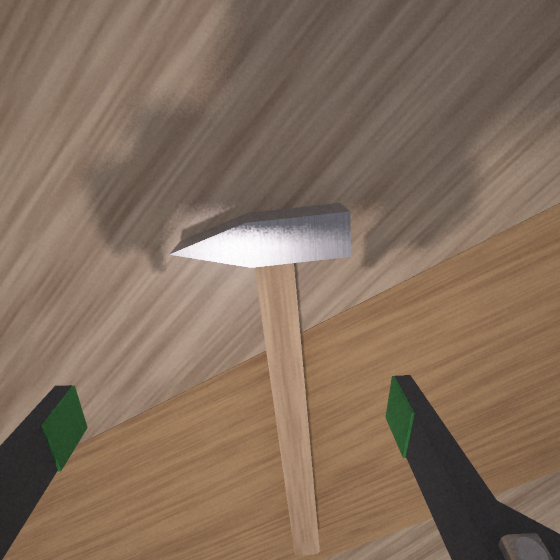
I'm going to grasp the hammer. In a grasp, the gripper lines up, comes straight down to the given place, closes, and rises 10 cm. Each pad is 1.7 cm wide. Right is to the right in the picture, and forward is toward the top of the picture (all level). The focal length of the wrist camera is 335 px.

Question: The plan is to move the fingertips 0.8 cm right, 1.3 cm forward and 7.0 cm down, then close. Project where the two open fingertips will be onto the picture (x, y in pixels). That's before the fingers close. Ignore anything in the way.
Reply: (164, 279) and (360, 275)

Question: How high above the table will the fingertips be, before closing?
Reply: 1.4 cm

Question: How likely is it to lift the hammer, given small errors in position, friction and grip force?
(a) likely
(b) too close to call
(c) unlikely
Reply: b

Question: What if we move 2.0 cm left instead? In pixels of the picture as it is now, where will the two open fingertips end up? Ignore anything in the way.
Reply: (13, 409) and (325, 398)

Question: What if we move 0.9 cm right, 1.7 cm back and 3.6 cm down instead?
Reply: (153, 374) and (374, 368)

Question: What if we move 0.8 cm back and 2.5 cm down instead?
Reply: (118, 373) and (364, 366)

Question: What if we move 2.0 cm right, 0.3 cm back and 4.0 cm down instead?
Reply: (180, 341) and (402, 336)

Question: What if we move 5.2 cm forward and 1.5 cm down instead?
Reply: (66, 229) and (393, 225)

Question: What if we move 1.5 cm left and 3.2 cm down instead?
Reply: (83, 347) and (324, 341)
